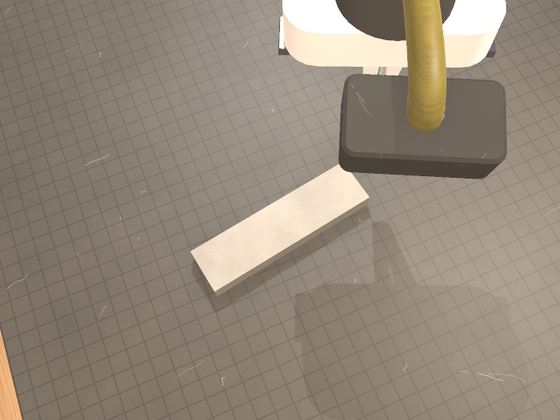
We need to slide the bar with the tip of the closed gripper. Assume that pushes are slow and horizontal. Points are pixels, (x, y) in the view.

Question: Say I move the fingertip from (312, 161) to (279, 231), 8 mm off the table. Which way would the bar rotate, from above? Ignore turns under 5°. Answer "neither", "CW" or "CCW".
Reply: CW
